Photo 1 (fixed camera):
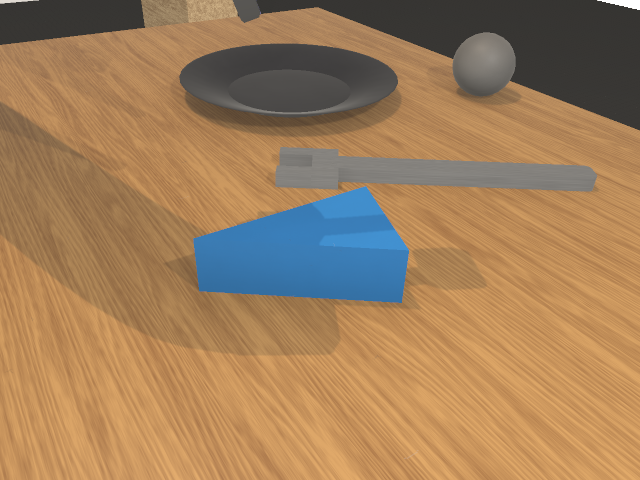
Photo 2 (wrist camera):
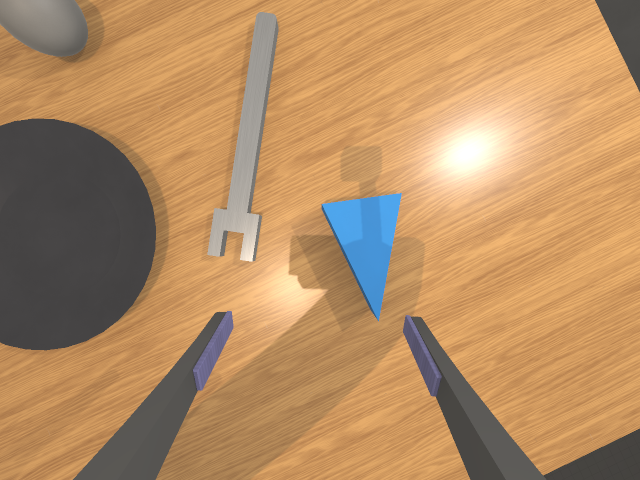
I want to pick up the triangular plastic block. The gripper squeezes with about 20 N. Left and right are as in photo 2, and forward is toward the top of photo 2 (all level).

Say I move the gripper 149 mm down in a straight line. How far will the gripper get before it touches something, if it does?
About 116 mm
